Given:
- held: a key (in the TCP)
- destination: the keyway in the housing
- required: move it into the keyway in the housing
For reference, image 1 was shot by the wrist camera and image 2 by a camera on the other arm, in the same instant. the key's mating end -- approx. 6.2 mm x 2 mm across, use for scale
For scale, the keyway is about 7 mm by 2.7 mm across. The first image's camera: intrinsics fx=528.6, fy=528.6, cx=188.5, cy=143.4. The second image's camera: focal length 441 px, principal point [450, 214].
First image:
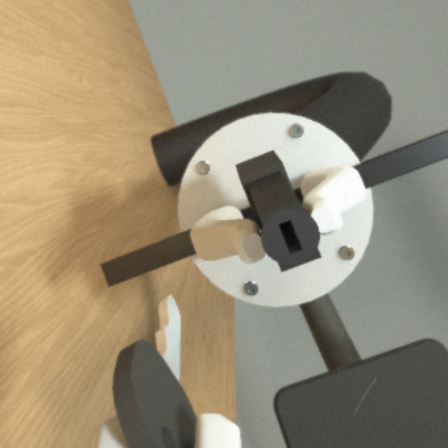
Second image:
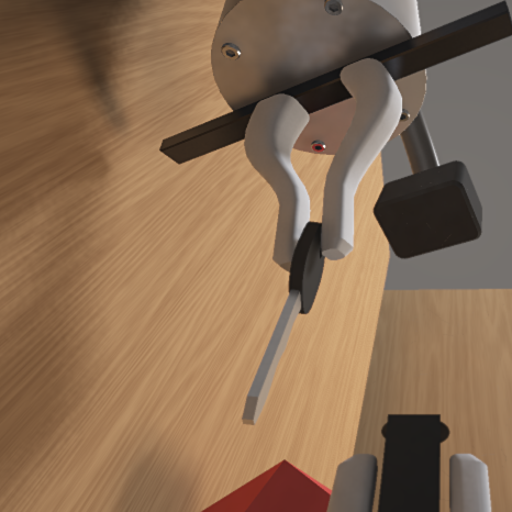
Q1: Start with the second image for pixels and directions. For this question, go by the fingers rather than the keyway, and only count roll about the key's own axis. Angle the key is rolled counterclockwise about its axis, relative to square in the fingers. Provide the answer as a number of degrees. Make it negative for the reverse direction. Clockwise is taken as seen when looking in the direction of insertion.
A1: 30
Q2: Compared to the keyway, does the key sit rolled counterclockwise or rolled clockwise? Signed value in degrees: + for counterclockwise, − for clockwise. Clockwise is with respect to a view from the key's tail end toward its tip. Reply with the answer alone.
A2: 9
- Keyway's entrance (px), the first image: [290, 236]
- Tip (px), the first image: [169, 300]
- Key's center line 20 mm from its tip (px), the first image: [165, 351]
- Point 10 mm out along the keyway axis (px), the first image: [299, 255]
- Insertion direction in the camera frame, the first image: [0.02, -0.17, 0.99]
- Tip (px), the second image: [248, 422]
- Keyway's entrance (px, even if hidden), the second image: [415, 432]
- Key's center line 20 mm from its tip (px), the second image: [285, 326]
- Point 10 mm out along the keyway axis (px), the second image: [418, 380]
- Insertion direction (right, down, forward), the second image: [0.01, 0.63, -0.78]
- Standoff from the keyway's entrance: 0.2 mm
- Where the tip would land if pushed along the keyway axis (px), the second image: [247, 423]
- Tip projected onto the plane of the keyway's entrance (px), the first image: [169, 300]
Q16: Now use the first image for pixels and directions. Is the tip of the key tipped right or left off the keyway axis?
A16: Left
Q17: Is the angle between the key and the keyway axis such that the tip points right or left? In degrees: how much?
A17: 2 degrees left
